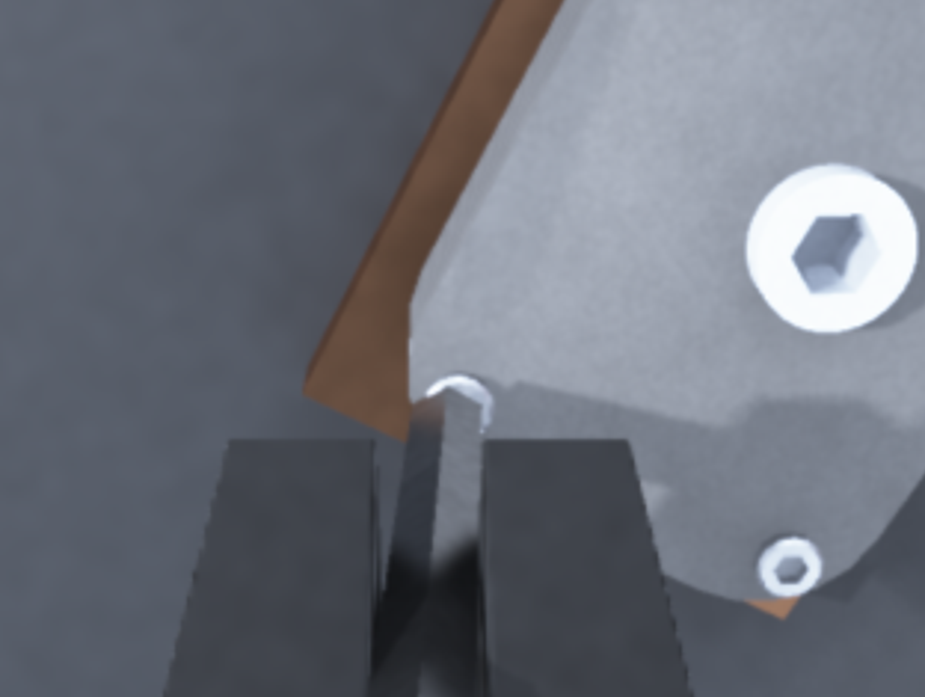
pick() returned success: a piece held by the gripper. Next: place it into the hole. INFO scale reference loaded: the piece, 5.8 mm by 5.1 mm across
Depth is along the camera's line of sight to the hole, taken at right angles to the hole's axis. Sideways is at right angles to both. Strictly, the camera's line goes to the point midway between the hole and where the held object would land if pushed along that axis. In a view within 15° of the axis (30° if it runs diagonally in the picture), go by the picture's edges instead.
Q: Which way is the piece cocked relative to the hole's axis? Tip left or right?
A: right

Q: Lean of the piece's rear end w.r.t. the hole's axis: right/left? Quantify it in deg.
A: left, 2 degrees

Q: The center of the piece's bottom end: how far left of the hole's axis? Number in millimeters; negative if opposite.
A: 30.1

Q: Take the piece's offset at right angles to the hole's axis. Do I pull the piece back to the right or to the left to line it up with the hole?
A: right

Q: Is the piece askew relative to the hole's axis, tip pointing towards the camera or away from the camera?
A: away

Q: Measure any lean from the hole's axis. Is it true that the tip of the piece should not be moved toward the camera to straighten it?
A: No

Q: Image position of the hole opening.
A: (836,255)

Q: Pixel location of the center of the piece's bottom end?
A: (447,421)

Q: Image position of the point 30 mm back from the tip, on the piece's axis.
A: (429,626)

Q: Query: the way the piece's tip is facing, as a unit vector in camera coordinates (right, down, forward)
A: [0.02, -0.40, 0.92]

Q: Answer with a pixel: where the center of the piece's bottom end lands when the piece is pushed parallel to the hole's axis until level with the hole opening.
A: (447,414)
